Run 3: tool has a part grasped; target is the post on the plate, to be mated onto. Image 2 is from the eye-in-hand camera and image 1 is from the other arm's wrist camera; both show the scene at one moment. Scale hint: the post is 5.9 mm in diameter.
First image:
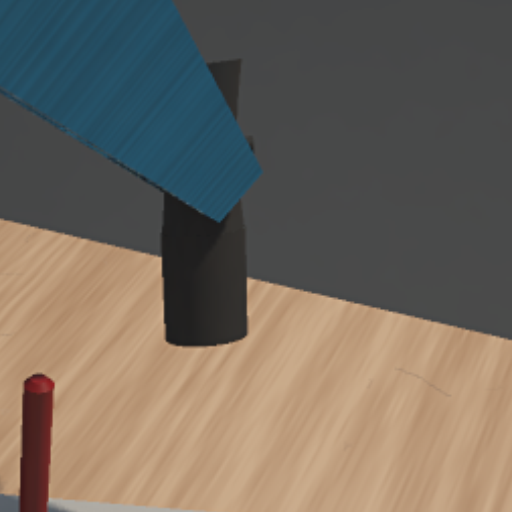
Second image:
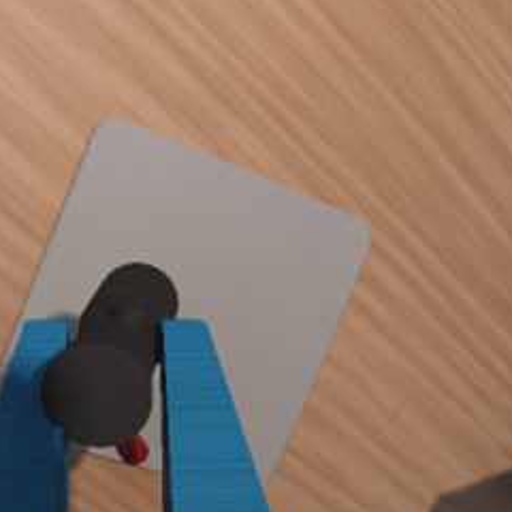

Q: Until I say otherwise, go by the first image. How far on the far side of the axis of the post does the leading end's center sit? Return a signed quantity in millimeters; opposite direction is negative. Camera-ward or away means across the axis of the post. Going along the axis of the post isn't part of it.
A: 14

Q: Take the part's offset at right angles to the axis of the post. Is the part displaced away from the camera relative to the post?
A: Yes

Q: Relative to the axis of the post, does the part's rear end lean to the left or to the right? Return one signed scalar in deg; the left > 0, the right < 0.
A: 8.8

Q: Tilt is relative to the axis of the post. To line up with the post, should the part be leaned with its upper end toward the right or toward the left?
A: Its upper end should be leaned toward the right.

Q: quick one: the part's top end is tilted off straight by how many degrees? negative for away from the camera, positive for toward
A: -19.6°

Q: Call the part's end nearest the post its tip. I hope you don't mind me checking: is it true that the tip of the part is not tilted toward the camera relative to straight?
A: No
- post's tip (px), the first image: (38, 378)
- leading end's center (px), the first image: (206, 337)
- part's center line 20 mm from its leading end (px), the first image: (202, 230)
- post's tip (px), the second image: (136, 455)
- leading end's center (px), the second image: (138, 301)
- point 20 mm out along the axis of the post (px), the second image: (165, 500)
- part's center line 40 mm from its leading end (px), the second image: (105, 375)
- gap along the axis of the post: 3 mm
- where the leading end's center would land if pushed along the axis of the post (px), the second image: (134, 298)
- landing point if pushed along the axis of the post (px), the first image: (204, 350)

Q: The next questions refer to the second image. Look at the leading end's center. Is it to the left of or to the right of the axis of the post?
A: left

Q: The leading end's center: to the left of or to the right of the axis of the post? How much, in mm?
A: left, 1 mm
